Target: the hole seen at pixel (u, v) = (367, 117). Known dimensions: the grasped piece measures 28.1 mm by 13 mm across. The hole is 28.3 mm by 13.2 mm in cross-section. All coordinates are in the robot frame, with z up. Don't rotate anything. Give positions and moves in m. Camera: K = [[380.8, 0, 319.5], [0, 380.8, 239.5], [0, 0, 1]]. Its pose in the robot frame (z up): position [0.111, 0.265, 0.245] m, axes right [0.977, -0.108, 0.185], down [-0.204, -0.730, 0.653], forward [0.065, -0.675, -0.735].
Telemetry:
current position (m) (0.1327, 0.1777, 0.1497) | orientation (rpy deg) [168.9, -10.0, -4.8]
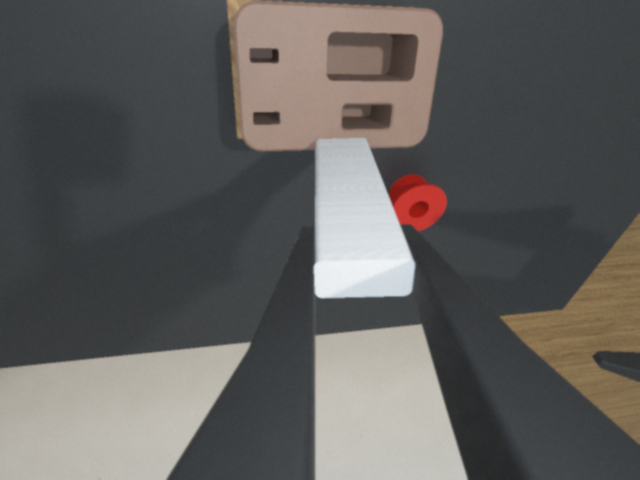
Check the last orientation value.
[168.9, -10.0, -4.8]
